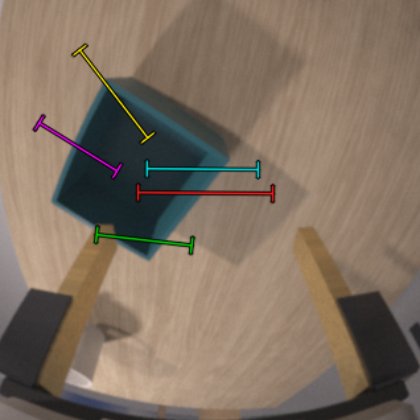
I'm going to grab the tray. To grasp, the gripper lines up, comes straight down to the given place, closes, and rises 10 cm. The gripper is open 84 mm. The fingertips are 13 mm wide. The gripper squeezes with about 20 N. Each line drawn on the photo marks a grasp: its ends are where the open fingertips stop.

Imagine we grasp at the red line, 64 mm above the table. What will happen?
The fingers miss it, and close on air.
